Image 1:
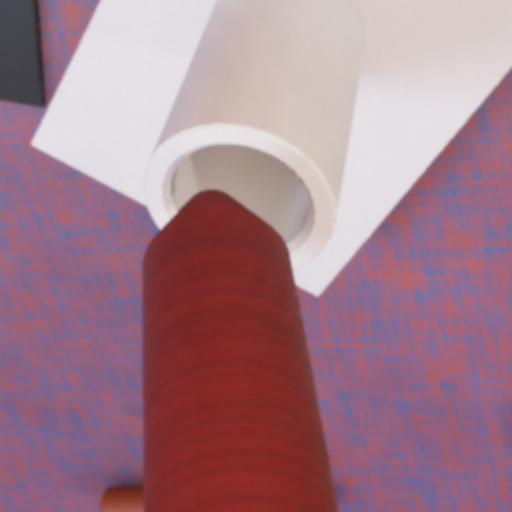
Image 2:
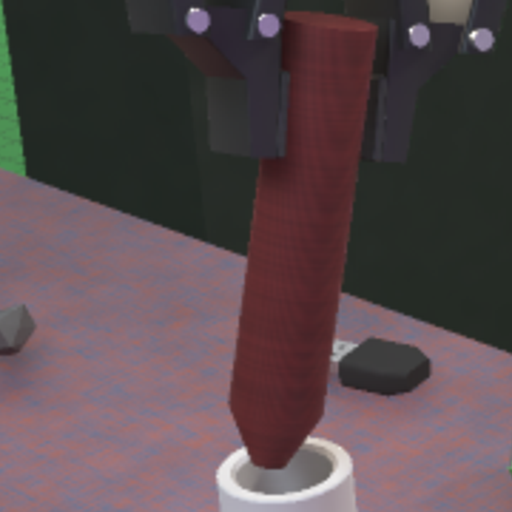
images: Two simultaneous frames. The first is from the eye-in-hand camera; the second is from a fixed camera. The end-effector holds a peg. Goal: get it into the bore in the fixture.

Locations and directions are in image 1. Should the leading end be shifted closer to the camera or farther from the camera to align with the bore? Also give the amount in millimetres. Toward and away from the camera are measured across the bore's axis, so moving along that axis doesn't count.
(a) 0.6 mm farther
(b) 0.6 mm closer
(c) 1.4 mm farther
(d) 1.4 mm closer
b
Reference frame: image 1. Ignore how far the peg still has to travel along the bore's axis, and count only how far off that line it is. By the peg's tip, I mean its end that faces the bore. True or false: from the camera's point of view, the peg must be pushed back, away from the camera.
False
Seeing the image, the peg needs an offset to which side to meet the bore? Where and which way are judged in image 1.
The right
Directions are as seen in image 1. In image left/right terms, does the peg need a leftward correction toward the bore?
No
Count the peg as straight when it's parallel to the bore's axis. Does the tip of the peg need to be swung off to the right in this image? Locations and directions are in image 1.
Yes.
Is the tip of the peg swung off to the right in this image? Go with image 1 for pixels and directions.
No.
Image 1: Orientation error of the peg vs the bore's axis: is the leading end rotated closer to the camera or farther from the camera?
Farther
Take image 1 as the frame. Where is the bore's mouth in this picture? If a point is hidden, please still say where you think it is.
(236, 204)
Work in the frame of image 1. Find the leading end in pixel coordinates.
(211, 209)
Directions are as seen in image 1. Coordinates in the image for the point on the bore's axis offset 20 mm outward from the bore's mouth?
(207, 306)
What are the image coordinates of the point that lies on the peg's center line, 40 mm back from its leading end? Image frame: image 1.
(233, 442)
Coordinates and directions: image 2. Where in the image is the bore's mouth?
(284, 467)
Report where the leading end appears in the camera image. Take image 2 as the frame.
(268, 463)
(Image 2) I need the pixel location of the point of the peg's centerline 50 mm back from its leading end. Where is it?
(299, 233)
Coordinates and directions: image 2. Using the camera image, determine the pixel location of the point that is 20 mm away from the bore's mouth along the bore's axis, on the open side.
(275, 382)
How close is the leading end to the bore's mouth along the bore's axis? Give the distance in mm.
2.1 mm
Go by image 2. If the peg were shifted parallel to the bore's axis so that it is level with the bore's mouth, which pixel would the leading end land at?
(269, 472)
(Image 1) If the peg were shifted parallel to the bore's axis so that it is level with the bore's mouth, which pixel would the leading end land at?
(214, 200)
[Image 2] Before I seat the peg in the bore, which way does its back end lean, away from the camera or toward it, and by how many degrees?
Away from the camera, by 8.9 degrees.
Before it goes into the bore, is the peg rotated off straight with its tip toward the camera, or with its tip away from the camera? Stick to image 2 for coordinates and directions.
It's rotated with its tip toward the camera.
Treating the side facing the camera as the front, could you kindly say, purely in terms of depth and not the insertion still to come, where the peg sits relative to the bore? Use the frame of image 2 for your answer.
In front of it
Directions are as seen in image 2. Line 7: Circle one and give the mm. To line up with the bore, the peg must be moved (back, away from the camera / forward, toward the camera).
Back, away from the camera, 1.2 mm
